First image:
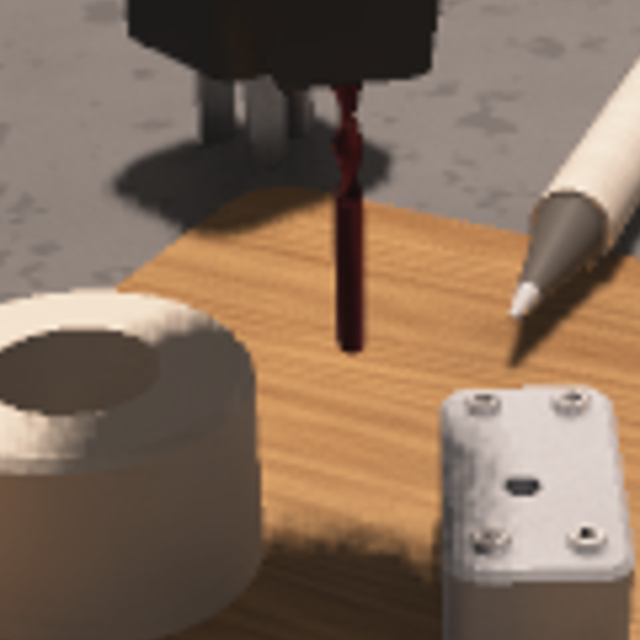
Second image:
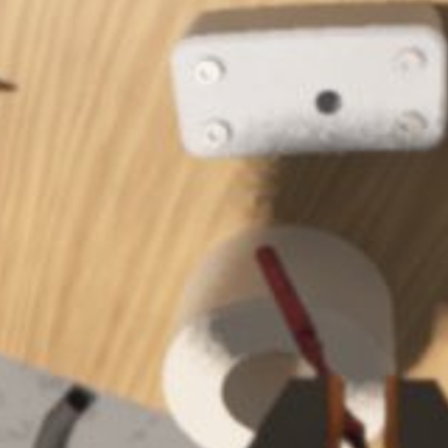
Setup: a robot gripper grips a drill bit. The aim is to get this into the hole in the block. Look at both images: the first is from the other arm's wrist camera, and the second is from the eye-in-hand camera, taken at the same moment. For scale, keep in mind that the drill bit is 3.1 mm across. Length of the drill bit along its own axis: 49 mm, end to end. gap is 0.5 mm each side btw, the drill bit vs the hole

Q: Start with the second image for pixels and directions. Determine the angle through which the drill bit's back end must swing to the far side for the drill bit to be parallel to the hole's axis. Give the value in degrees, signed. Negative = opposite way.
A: 4.8

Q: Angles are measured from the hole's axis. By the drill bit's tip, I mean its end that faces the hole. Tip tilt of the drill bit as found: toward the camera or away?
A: As found, the tip is tilted 4.8° away from the camera.

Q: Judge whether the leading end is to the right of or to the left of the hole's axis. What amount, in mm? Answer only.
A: 5.9 mm left

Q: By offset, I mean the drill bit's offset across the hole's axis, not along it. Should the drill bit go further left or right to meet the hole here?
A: right

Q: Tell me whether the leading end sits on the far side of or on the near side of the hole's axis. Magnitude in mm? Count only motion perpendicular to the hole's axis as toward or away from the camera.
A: 19.9 mm to the far side
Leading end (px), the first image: (351, 344)
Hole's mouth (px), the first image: (522, 486)
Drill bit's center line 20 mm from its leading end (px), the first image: (348, 204)
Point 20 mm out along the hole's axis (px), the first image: (528, 314)
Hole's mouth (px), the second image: (328, 102)
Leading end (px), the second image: (264, 253)
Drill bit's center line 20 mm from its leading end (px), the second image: (302, 330)
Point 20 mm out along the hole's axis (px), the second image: (322, 163)
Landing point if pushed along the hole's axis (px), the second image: (271, 212)
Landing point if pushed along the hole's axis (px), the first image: (354, 442)
